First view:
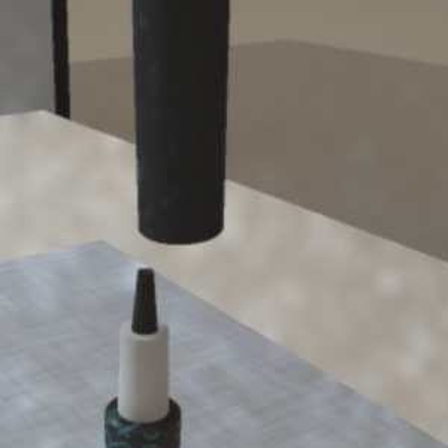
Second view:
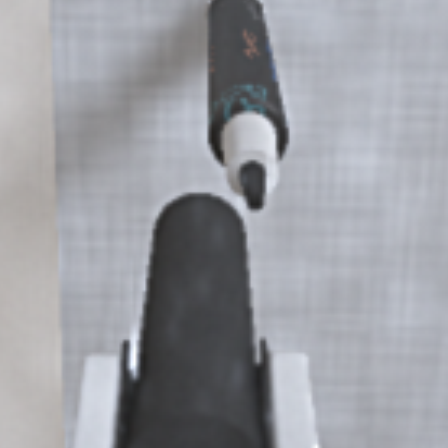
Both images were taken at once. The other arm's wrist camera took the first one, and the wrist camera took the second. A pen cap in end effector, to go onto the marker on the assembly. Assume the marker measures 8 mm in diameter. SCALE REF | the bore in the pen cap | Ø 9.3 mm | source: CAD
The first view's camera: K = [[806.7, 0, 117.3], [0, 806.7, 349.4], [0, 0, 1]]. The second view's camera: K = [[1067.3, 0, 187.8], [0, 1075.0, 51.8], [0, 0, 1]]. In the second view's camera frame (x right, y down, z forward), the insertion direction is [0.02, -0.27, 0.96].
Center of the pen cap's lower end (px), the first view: [180, 229]
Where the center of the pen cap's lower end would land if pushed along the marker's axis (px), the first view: [178, 287]
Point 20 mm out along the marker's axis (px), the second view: [263, 277]

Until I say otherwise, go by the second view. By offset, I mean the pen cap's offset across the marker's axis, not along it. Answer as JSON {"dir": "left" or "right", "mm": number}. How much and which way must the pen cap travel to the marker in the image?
{"dir": "right", "mm": 7.1}
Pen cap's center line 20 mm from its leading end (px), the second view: [197, 312]
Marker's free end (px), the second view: [255, 202]
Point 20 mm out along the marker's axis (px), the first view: [148, 130]
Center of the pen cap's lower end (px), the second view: [199, 235]
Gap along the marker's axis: 8.4 mm
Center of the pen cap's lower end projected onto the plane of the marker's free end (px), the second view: [199, 206]
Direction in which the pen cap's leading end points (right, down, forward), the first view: [0.04, 0.86, 0.50]

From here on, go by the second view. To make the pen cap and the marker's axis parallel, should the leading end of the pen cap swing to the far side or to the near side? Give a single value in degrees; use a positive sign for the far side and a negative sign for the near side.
-3

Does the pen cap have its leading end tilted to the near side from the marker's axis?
No
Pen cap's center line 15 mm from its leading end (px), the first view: [180, 115]
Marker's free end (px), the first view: [145, 270]
